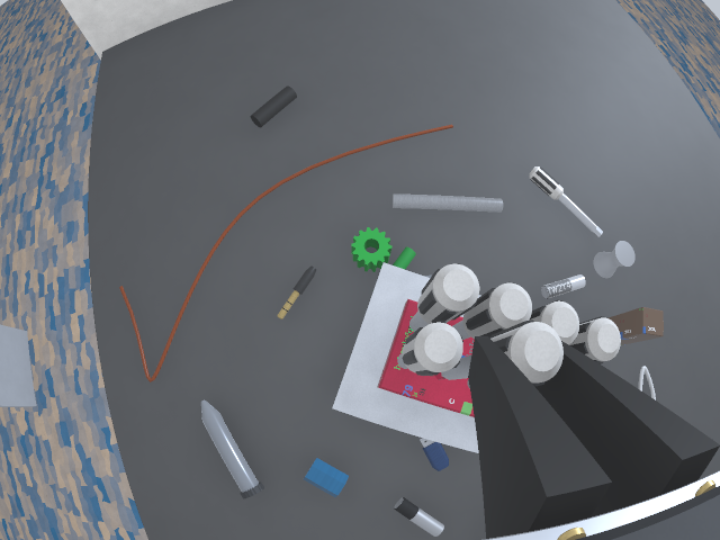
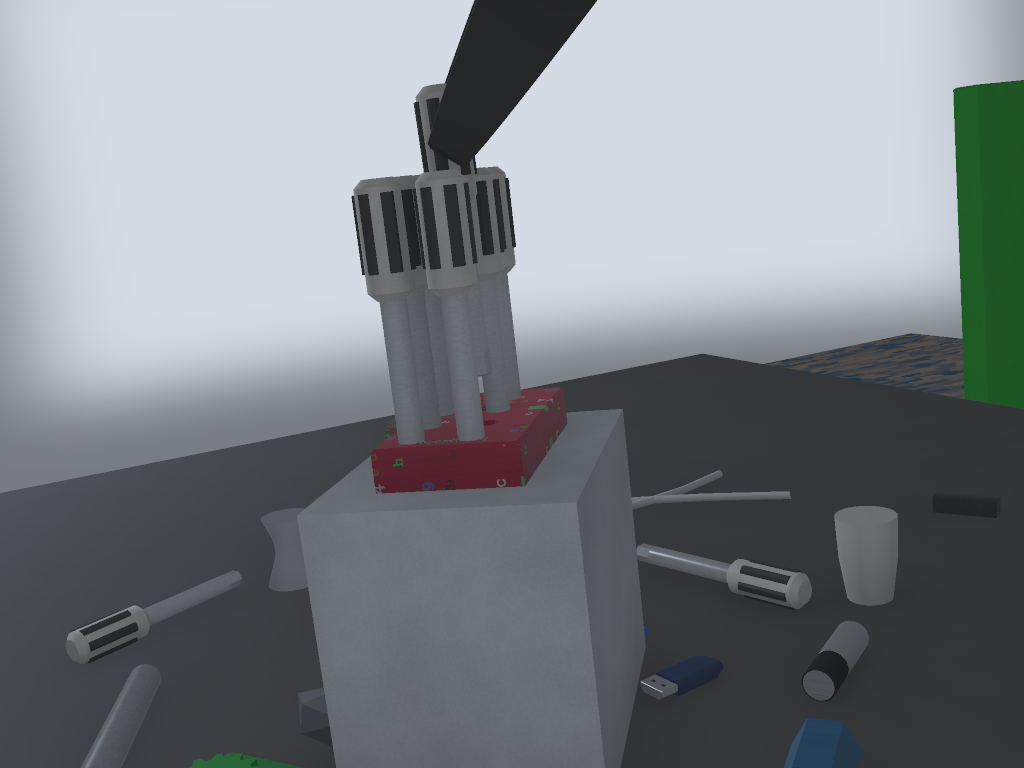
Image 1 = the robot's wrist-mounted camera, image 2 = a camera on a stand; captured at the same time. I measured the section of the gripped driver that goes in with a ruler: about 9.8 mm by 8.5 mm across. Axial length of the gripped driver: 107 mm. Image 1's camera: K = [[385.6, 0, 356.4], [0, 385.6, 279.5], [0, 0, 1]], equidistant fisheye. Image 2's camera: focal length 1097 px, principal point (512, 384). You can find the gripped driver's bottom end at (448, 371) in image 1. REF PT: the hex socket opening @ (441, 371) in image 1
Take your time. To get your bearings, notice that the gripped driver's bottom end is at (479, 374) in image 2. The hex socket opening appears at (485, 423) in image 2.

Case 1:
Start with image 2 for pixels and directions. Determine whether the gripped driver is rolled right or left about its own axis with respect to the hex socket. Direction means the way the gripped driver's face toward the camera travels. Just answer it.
right

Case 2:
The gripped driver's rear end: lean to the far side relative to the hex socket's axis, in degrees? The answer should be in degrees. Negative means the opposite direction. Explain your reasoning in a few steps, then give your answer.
If it were straight, the gripped driver would be seen about 80° from end-on
It's seen about 81° from end-on
Its rear end leans 81 - 80 = 1° to the far side, so its tip points to the near side
=> 1

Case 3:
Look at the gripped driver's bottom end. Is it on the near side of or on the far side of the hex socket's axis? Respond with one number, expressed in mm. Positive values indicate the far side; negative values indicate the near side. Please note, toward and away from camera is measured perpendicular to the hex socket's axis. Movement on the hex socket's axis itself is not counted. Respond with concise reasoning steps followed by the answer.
Image 2: tip at (479, 374), hex socket at (485, 423)
Image 1: tip at (448, 371), hex socket at (441, 371)
Let g be the gap along the axis, d the offset away from image 2's camera, and s the offset to the right in image 2
s ≈ 0.0 mm
In image 2 it looks 18.3 mm out along the axis: 0.98 g + 0.22 d = 18.3
In image 1 it looks 4.0 mm out along the axis: 0.21 g + 0.97 d - 0.14 s = 4.0
Solving: g = 18.7 mm, d = 0.1 mm
=> 0.1

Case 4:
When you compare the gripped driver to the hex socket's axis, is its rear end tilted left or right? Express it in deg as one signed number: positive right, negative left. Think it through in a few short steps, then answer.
Tip at (479, 374)
50 mm back along its center line: (460, 243)
If it were straight, that would be at (463, 243)
The difference has a component of 3.1 px left
At about 2.69 px/mm, that's 3.1 / 2.69 = 1.2 mm
Its rear end leans asin(1.2 / 50) = 1° that way, so its tip points right
=> -1
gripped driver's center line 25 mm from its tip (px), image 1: (461, 368)
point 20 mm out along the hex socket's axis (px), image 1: (449, 371)
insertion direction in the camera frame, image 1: [0.00, 0.25, 0.97]
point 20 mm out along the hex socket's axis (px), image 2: (479, 371)
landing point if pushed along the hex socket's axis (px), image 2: (485, 423)
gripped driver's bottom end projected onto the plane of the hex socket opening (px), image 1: (441, 371)

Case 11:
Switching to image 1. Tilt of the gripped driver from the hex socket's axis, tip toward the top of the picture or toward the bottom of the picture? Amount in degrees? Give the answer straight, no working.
1° down
